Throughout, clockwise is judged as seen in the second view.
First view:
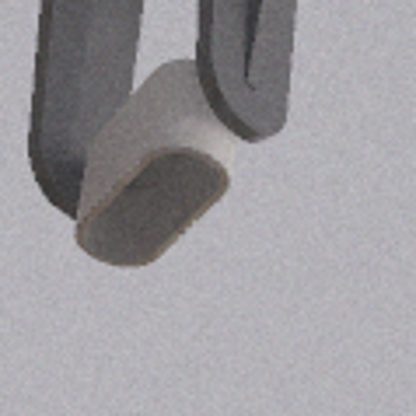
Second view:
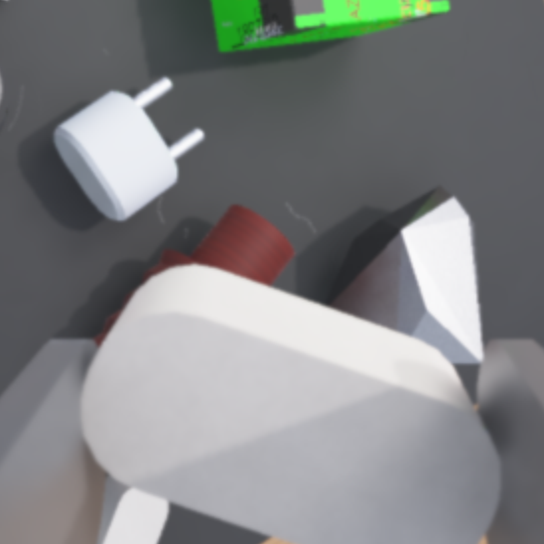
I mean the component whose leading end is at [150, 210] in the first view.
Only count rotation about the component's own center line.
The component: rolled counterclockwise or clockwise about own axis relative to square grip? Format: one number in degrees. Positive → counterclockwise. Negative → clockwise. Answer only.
-19.9
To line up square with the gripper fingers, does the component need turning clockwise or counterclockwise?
Counterclockwise
